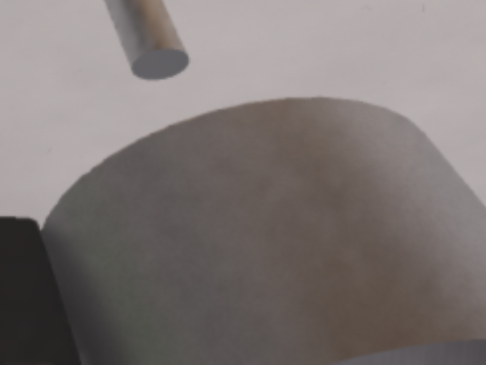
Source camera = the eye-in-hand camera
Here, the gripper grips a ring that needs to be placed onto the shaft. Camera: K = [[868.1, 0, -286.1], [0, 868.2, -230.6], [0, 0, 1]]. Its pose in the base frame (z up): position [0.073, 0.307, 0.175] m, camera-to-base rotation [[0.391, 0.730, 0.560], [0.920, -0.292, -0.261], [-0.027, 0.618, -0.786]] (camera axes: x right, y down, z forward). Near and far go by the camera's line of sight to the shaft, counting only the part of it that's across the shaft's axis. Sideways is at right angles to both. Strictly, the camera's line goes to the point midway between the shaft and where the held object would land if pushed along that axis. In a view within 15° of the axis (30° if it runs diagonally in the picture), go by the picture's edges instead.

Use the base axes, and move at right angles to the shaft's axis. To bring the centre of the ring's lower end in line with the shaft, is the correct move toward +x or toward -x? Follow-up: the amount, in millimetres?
1 mm +x

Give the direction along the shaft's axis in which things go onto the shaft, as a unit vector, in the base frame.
[0.00, 0.00, -1.00]

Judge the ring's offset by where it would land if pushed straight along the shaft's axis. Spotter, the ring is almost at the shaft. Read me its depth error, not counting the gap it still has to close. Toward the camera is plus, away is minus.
+1 mm

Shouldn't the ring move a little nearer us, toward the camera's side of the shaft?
No

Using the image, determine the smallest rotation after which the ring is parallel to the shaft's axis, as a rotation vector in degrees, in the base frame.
[6, 3, 0]

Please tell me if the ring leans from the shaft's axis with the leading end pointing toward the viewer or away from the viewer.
Away

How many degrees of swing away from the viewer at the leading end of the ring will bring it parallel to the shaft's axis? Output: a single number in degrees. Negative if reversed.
-2
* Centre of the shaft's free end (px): (160, 64)
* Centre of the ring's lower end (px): (228, 217)
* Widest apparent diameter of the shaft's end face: 59 px
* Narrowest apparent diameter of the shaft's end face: 30 px
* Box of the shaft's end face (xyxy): [131, 48, 189, 80]
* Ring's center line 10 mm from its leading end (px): (292, 330)
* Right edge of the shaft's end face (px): (189, 57)
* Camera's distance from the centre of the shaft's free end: 11.4 cm
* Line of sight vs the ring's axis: 65°
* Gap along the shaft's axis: 17 mm
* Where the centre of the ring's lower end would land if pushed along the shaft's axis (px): (161, 61)
